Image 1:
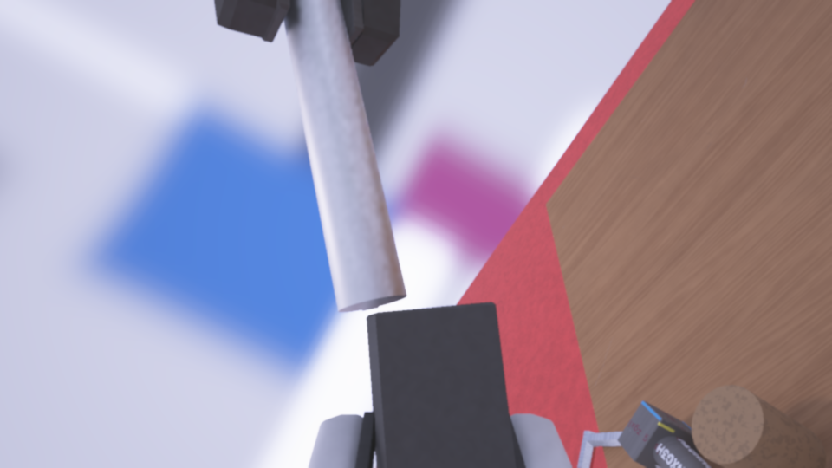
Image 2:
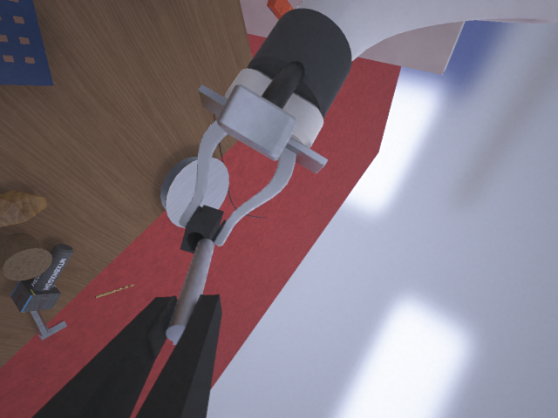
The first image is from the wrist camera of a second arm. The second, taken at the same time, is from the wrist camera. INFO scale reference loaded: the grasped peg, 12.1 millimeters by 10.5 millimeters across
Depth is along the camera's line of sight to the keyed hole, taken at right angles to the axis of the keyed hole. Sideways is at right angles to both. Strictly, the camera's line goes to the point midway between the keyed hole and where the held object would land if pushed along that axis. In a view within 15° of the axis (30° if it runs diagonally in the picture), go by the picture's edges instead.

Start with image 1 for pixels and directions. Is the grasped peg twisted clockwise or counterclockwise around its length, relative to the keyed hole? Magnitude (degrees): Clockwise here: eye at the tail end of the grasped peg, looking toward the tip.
0 deg
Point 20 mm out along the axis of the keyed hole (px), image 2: x=184, y=255

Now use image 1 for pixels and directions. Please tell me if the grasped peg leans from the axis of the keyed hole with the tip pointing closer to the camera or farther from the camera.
Closer
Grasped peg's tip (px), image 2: x=205, y=245
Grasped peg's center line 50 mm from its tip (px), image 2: x=187, y=306
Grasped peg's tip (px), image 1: x=373, y=304
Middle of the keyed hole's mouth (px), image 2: x=195, y=240
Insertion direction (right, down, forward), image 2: [0.00, -0.31, 0.95]
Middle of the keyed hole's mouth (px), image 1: x=422, y=308

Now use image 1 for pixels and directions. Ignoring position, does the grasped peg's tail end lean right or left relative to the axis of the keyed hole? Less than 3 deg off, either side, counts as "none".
Left
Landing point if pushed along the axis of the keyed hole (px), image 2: x=206, y=244
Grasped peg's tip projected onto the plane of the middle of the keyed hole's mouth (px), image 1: x=374, y=313
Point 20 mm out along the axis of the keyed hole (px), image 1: x=410, y=181
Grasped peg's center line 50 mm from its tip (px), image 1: x=315, y=25
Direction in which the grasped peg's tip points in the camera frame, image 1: [0.23, 0.94, -0.24]
